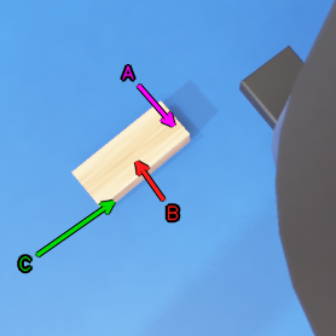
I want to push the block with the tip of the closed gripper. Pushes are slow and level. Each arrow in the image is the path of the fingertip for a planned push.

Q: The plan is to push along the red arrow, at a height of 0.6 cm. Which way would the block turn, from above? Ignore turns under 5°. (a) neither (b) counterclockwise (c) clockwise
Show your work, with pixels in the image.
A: The push goes from (162, 199) to (137, 163).
In the image, it goes mostly up.
The center of mass is at (132, 156).
The push's line passes through the center of mass.
Pushing up, through the center of mass, slides it with almost no turn.
Answer: a
